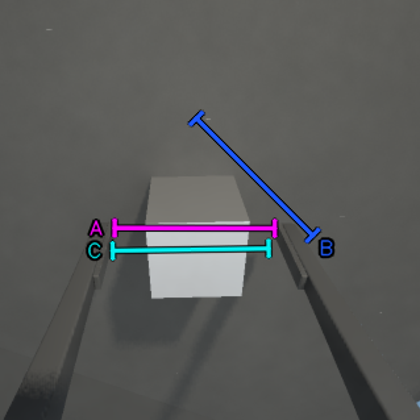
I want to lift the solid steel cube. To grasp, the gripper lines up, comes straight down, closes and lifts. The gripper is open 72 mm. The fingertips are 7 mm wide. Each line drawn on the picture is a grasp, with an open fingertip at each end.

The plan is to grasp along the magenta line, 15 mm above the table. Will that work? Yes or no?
Yes
